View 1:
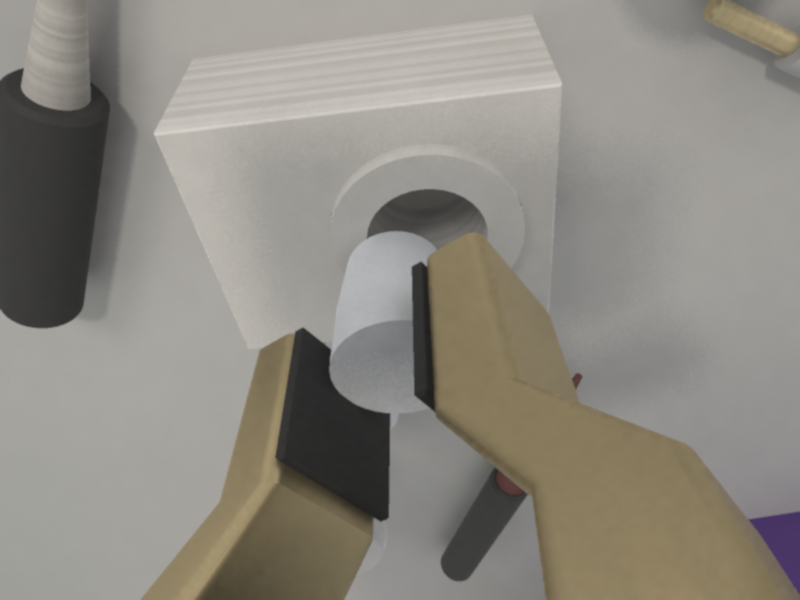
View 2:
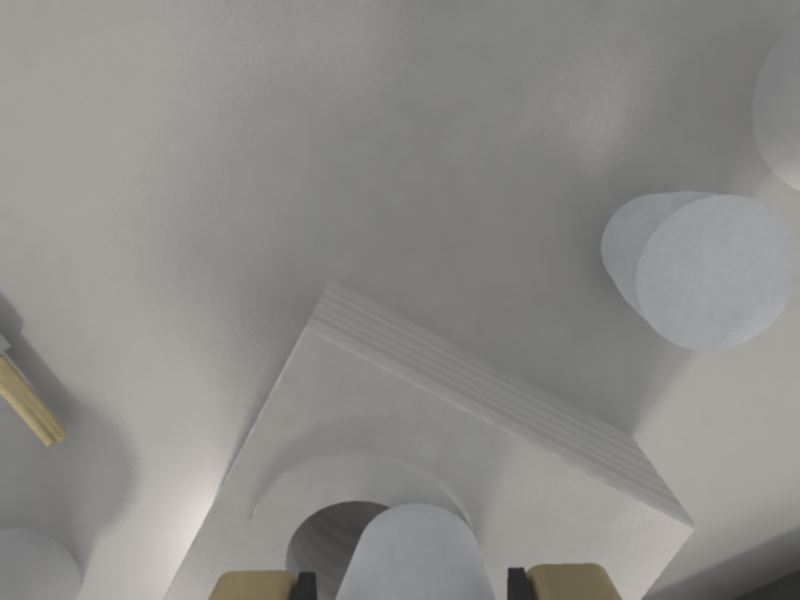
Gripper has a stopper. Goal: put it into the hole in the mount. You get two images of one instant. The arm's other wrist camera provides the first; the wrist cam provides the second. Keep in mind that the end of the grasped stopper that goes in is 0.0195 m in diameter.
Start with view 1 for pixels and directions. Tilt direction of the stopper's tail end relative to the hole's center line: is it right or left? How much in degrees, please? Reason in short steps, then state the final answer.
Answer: Leading end at (395, 269)
20 mm back along its center line: (399, 355)
If it were straight, that would be at (395, 357)
The difference has a component of 3.9 px right
At about 6.67 px/mm, that's 3.9 / 6.67 = 0.6 mm
Its tail end leans asin(0.6 / 20) = 2° that way, so its leading end points left
=> 2° right
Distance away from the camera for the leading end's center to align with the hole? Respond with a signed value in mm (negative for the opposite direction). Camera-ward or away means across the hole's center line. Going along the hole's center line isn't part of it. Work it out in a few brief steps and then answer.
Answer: View 1: leading end at (395, 269), hole at (427, 239)
View 2: leading end at (418, 556), hole at (359, 566)
Let g be the gap along the axis, d the offset away from view 1's camera, and s the offset to the right in view 1
s ≈ -5.7 mm
In view 1 it looks 4.7 mm out along the axis: 0.63 g + 0.78 d + 0.03 s = 4.7
In view 2 it looks -1.9 mm out along the axis: 0.62 g - 0.7 d - 0.35 s = -1.9
Solving: g = 0.4 mm, d = 5.9 mm
=> -5.9
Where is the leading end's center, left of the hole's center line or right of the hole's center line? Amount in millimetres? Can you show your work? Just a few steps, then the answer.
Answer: Leading end at (395, 269), hole at (427, 239)
Gap along the axis ≈ 0.4 mm
Pushed straight in, it lands at (395, 268)
Its miss has a component of 33.3 px left
Scale that way ≈ 5.89 px/mm
Offset = 33.3 / 5.89 = 5.7 mm
=> 5.7 mm left
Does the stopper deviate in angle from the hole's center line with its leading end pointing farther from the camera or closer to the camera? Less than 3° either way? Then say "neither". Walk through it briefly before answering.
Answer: If it were straight, the stopper would be seen about 41° from end-on
It's seen about 40° from end-on
Its tail end leans 41 - 40 = 1° closer to the camera, so its leading end points farther from the camera
=> neither
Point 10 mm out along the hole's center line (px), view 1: (430, 280)
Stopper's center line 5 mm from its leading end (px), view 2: (417, 582)
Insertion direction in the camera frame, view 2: [0.02, -0.26, 0.97]
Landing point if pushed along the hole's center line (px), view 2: (418, 554)
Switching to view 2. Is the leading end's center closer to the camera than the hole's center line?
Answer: Yes
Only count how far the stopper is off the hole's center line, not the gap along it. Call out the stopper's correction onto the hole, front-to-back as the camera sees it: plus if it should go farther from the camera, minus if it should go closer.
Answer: +2.2 mm
